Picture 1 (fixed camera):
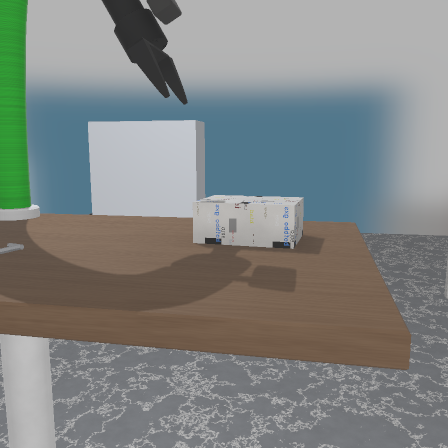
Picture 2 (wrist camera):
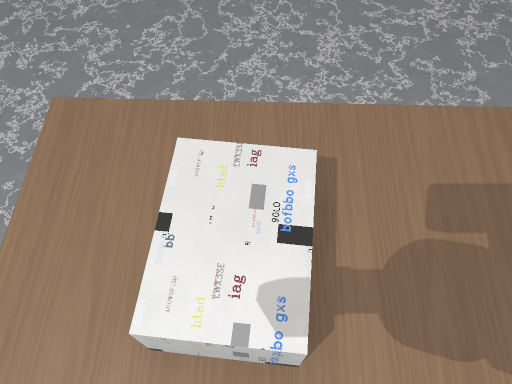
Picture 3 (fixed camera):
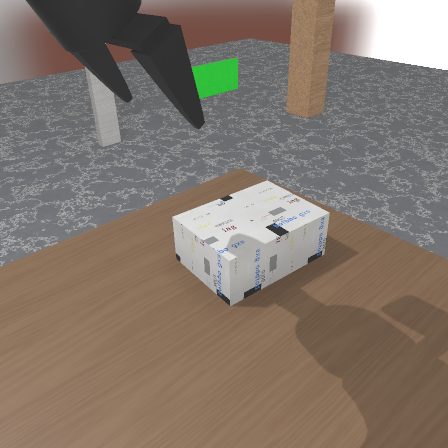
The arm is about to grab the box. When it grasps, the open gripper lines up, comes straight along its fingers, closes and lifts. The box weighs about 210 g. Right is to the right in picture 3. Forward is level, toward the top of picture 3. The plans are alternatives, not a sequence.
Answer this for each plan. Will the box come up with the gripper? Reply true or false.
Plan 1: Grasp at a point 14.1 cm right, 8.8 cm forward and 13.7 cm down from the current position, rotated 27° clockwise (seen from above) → false
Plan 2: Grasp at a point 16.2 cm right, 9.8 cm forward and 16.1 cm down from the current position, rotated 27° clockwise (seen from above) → false
